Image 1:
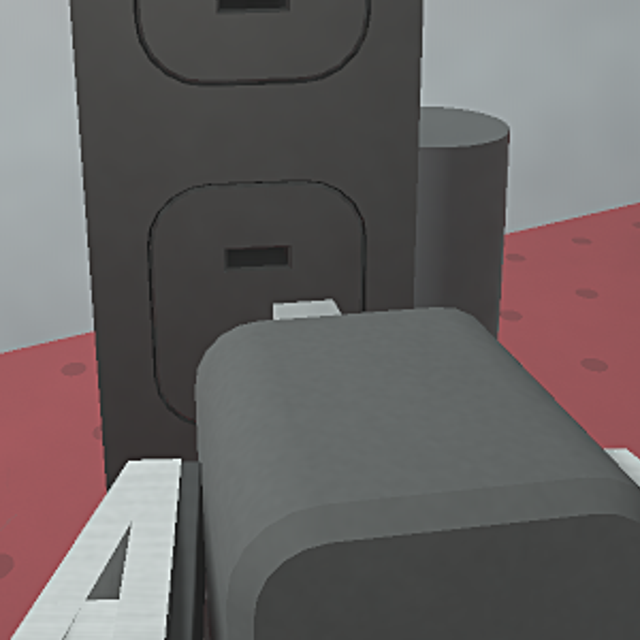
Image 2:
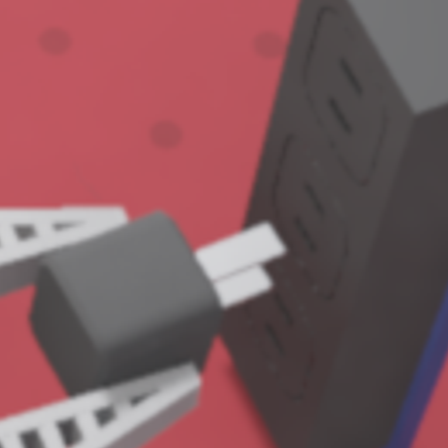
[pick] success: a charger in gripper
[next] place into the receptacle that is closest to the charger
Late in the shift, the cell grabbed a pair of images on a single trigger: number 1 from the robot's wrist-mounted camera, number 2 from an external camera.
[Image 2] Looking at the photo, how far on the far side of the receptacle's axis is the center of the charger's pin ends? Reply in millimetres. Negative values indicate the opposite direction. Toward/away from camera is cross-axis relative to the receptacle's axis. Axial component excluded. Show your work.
Image 2: tip at [270, 256], receptacle at [309, 218]
Image 1: tip at [303, 363], receptacle at [258, 309]
Let g be the gap along the axis, d the offset away from image 2's camera, and s the offset downward in image 2
s ≈ 4.1 mm
In image 2 it looks 9.2 mm out along the axis: 0.94 g + 0.33 d = 9.2
In image 1 it looks 6.3 mm out along the axis: 0.46 g + 0.74 d + 0.48 s = 6.3
Solving: g = 9.9 mm, d = -0.3 mm
=> -0.3
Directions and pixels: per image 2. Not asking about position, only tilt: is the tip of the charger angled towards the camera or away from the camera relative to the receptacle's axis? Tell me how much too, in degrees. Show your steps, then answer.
If it were straight, the charger would be seen about 72° from end-on
It's seen about 67° from end-on
Its back end leans 72 - 67 = 5° towards the camera, so its tip points away from the camera
=> Away, 5 deg
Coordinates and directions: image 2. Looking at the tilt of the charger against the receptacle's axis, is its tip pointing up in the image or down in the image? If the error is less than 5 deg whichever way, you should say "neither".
neither
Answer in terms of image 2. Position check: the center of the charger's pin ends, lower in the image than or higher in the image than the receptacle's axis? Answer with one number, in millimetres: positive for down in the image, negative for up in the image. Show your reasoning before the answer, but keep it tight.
Tip at [270, 256], receptacle at [309, 218]
Gap along the axis ≈ 9.8 mm
Pushed straight in, it lands at [317, 239]
Its miss has a component of 22.4 px down in the image
Scale that way ≈ 5.42 px/mm
Offset = 22.4 / 5.42 = 4.1 mm
=> 4.1
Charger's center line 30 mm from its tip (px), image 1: [387, 562]
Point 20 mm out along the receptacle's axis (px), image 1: [276, 409]
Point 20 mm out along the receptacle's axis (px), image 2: [211, 253]
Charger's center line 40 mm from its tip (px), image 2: [79, 333]
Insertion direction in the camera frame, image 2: [0.93, -0.33, 0.19]
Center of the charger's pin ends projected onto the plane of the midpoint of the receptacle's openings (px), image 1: [291, 319]
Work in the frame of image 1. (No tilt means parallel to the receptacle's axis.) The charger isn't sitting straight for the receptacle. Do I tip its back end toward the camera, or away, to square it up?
Away
